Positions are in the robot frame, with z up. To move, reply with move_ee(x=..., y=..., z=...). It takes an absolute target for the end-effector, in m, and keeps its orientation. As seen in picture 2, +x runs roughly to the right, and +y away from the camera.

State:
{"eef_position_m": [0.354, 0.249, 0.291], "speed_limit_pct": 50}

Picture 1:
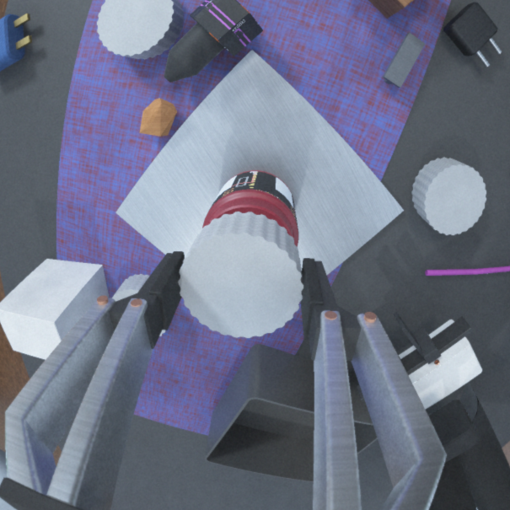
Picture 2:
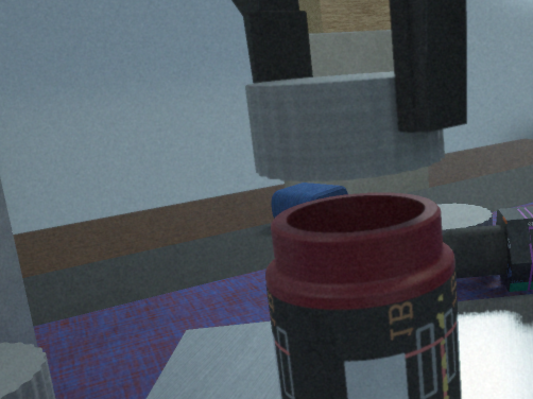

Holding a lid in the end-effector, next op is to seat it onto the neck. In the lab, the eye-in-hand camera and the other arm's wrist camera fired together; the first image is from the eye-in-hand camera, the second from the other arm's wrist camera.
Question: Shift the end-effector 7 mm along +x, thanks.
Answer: move_ee(x=0.361, y=0.249, z=0.291)
